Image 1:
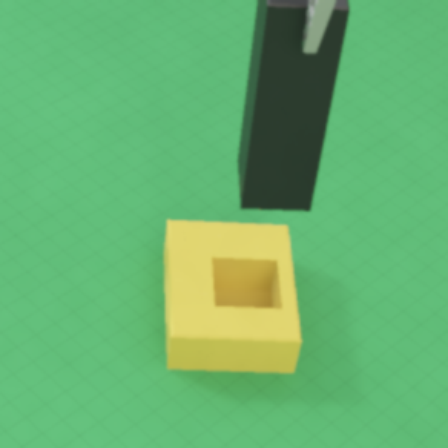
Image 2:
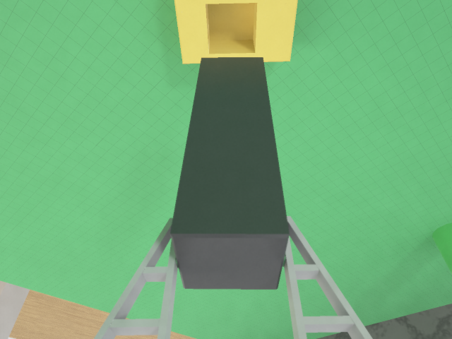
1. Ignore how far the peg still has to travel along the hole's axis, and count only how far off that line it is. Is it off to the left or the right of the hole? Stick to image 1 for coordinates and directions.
right

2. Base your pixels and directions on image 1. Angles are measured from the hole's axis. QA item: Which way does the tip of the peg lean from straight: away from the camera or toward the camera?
The tip leans 1.6° away from the camera.

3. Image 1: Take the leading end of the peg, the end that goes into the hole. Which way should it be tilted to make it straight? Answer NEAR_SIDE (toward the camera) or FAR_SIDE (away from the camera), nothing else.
NEAR_SIDE

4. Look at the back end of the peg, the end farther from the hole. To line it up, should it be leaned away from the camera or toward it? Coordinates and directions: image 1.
Away
